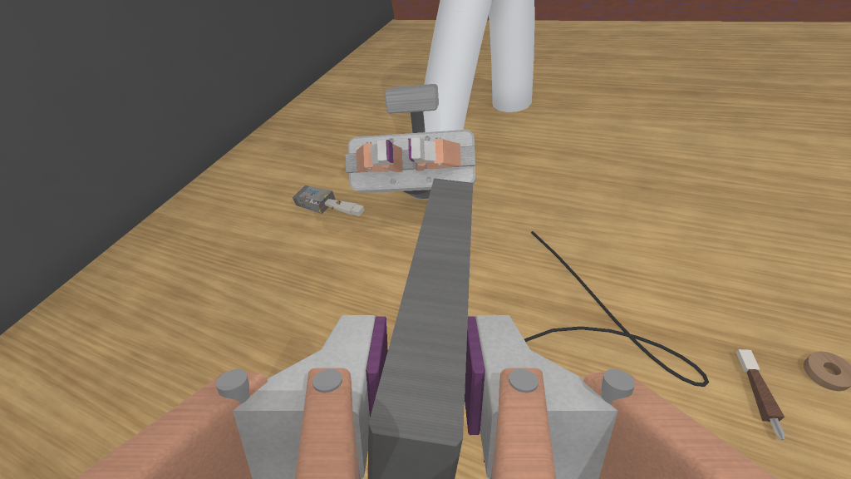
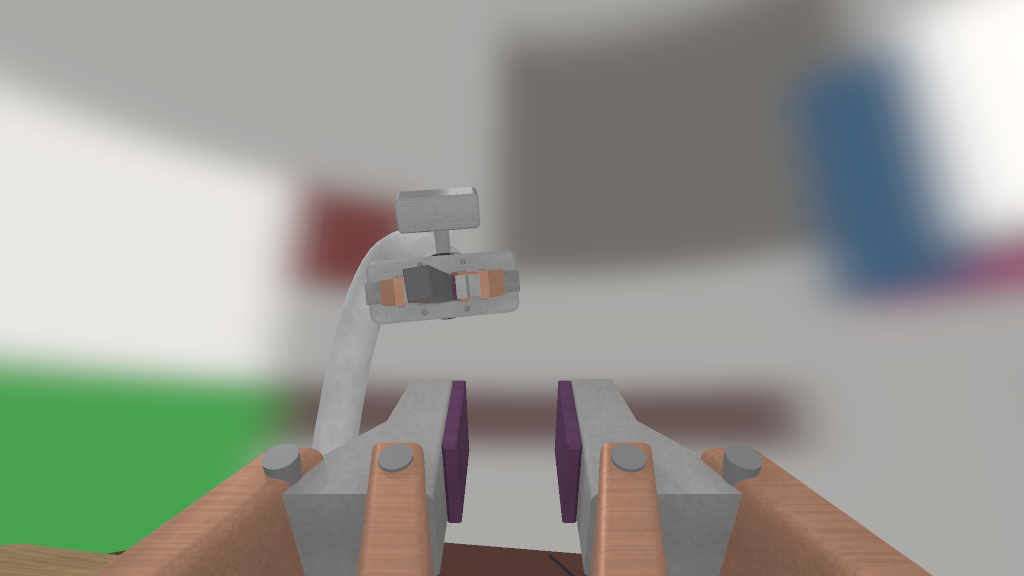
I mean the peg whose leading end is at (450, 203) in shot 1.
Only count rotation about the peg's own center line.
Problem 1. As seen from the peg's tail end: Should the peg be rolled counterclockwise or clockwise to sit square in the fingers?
Counterclockwise
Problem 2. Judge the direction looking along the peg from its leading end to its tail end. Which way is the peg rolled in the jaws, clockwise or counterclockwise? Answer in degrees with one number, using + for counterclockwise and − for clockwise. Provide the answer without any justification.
5
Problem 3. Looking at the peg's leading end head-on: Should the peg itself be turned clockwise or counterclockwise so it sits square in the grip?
Clockwise
